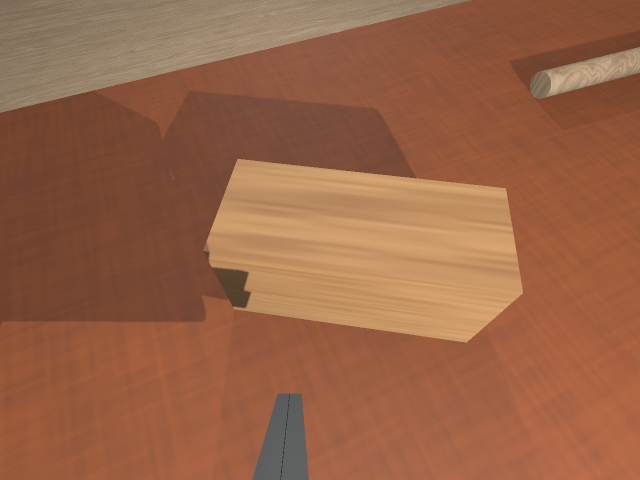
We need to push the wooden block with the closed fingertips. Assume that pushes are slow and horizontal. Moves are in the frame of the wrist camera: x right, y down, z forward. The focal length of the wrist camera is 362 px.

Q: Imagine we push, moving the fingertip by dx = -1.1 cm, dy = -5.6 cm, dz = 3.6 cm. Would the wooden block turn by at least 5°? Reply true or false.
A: true

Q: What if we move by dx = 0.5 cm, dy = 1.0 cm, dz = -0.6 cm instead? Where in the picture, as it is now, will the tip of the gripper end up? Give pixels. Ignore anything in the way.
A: [304, 446]
